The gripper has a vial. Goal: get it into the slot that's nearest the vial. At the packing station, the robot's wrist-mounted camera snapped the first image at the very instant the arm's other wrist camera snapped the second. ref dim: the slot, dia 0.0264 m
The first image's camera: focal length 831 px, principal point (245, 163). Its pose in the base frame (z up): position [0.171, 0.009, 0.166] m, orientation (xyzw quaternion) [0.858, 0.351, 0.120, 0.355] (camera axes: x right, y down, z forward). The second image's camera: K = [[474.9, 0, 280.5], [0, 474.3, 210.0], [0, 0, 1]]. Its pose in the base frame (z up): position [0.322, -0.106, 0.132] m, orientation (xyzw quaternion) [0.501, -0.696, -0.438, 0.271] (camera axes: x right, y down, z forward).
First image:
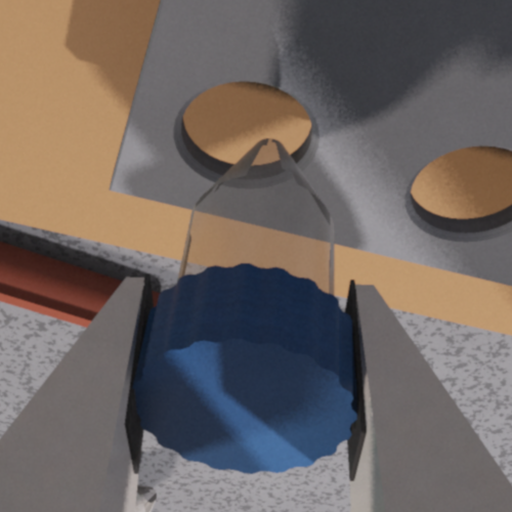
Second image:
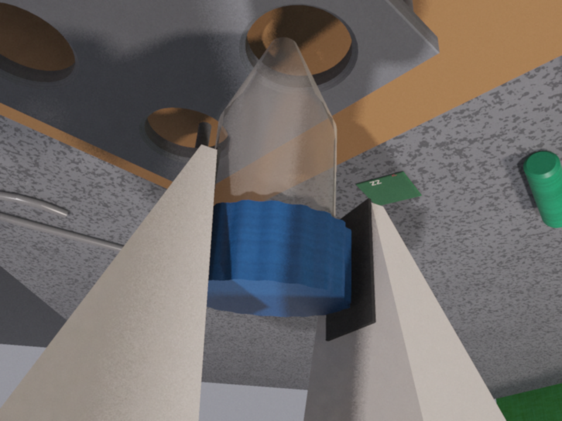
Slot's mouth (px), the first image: (246, 137)
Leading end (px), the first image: (269, 151)
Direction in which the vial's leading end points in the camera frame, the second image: [0.06, -0.92, 0.38]
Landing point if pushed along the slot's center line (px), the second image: (284, 41)
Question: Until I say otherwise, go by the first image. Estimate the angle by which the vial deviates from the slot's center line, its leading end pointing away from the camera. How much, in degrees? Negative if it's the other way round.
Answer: 5
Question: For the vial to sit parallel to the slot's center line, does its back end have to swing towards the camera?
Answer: No
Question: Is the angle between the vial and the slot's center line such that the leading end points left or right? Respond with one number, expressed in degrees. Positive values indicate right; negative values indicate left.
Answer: 2
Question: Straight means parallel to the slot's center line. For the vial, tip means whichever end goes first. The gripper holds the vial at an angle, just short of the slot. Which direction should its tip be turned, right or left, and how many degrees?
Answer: Left, 2 degrees
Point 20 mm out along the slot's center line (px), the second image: (294, 118)
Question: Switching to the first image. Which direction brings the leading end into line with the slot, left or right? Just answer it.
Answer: Left
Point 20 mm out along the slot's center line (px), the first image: (241, 211)
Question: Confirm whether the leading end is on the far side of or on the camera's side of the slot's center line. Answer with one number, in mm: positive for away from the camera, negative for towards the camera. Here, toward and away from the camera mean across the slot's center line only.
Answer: 1.8
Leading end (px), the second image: (283, 47)
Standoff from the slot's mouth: 1.7 mm
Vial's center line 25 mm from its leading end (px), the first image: (260, 238)
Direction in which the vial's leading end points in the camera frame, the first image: [0.08, -0.63, 0.78]
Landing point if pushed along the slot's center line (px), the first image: (269, 145)
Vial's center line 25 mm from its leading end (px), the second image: (277, 137)
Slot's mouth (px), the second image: (298, 54)
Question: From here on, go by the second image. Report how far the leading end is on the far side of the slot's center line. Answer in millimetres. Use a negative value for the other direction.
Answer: -3.6
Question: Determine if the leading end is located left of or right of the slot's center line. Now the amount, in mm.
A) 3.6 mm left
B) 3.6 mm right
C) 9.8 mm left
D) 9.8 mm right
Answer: A
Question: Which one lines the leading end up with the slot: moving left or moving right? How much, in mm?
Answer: 3.6 mm right
